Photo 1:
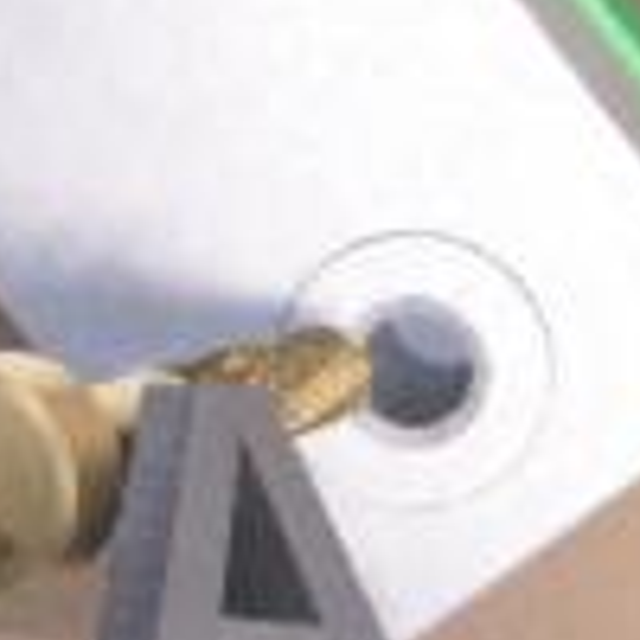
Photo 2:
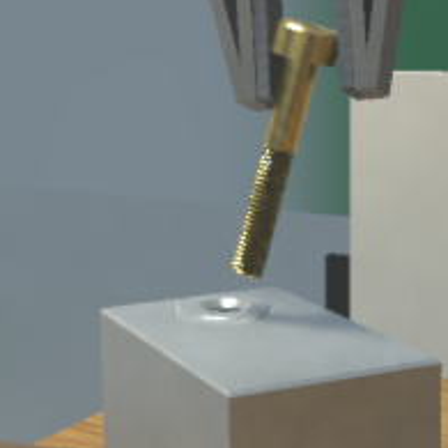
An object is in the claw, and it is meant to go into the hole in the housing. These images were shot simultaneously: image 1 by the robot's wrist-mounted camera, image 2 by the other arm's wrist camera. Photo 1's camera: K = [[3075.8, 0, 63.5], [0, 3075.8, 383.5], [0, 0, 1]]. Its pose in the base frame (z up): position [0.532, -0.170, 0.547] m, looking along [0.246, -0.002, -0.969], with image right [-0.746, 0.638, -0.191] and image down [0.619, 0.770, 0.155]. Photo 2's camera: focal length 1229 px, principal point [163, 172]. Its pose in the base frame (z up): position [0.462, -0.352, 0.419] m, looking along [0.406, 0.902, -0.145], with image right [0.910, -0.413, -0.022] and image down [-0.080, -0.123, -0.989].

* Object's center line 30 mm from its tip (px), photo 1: [105, 444]
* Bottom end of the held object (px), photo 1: [326, 375]
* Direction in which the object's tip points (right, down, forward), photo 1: [0.44, -0.12, 0.89]
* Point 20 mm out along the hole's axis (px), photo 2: [222, 196]

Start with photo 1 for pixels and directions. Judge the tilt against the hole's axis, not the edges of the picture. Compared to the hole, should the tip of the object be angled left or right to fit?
Left.

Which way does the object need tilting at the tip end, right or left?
Left
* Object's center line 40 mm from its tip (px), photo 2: [303, 56]
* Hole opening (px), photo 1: [411, 373]
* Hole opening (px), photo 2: [224, 305]

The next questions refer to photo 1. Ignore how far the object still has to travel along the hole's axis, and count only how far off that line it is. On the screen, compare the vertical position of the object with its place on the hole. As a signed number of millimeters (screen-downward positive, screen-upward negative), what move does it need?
+0.8 mm
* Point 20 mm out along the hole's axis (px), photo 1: [381, 429]
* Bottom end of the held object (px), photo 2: [247, 272]

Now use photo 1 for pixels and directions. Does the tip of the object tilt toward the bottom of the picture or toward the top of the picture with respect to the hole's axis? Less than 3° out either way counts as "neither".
neither
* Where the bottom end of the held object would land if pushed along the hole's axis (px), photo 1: [337, 359]
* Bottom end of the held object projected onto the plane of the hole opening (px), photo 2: [247, 307]
